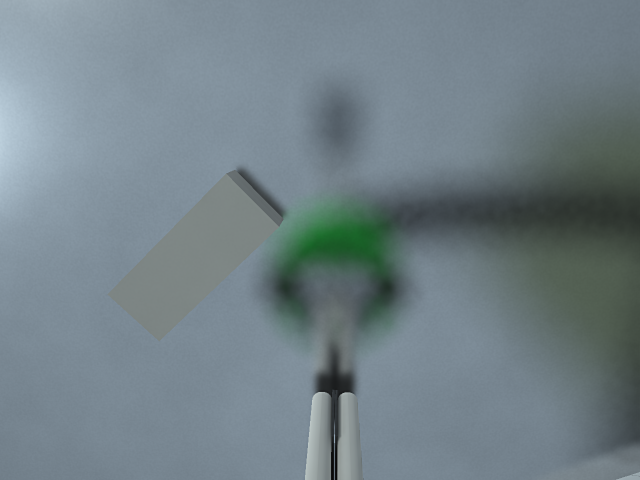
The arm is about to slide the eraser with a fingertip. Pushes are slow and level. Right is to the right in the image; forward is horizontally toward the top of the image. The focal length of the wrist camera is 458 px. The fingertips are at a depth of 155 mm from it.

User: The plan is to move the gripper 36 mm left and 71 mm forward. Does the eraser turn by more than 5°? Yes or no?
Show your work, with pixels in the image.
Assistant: The push goes from [334, 416] to [219, 208].
In the image, it goes mostly up.
The center of mass is at [196, 256].
The push's line passes right of the center of mass.
Pushing up, right of the center of mass, turns it counterclockwise.
Answer: Yes
